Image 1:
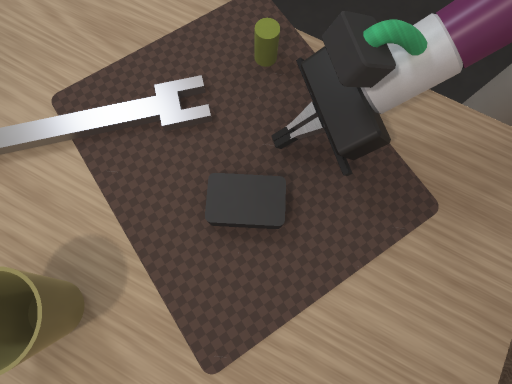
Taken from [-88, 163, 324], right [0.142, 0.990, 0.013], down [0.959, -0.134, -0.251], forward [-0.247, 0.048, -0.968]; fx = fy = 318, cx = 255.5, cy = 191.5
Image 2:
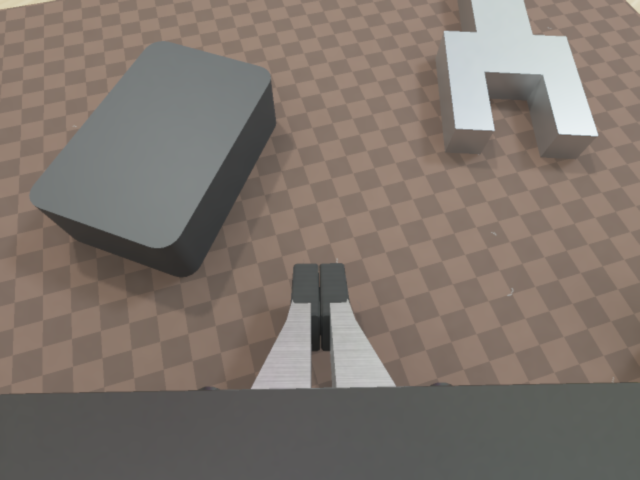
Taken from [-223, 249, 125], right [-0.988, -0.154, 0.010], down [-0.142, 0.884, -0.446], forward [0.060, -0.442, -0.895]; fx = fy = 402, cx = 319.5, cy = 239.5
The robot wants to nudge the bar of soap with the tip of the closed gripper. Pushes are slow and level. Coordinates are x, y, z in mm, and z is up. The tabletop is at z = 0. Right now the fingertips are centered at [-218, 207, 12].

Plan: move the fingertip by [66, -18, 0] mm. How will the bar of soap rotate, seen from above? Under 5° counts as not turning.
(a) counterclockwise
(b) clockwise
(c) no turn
b

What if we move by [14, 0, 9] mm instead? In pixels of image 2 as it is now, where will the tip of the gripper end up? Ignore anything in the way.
[271, 262]

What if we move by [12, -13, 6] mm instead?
[285, 227]

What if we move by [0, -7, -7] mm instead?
[321, 268]
